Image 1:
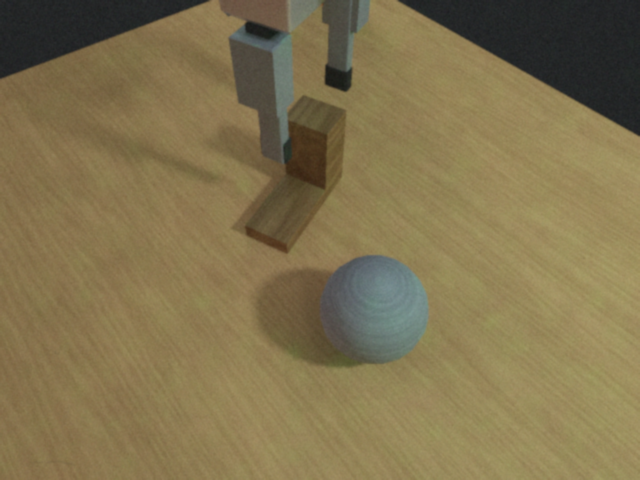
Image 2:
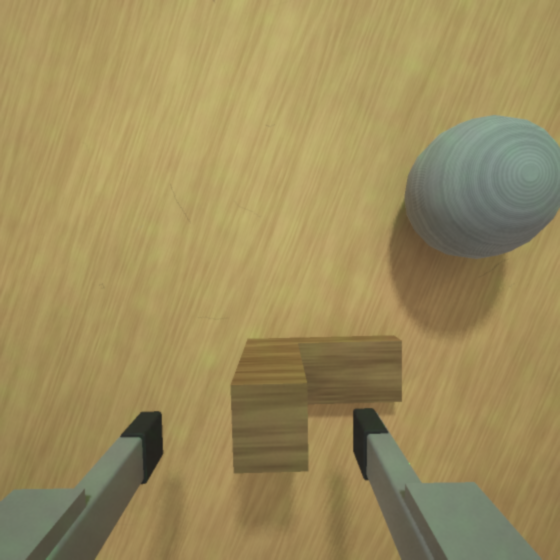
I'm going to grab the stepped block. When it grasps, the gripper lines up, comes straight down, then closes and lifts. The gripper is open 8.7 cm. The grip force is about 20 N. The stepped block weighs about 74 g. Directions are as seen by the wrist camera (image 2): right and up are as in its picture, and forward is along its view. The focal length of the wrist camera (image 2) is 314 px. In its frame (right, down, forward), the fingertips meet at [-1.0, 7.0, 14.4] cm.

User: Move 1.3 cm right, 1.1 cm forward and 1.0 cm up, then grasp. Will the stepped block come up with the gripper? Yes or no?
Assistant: Yes
